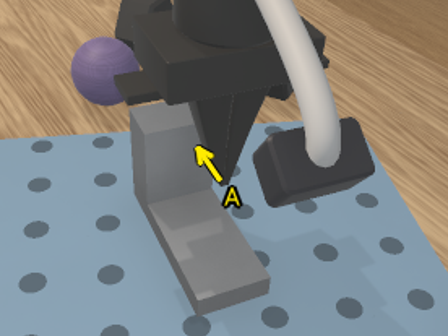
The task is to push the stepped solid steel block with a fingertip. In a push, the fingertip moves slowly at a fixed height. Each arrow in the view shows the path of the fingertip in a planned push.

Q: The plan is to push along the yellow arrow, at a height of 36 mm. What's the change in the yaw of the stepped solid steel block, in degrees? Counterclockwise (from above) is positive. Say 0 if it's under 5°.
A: 15
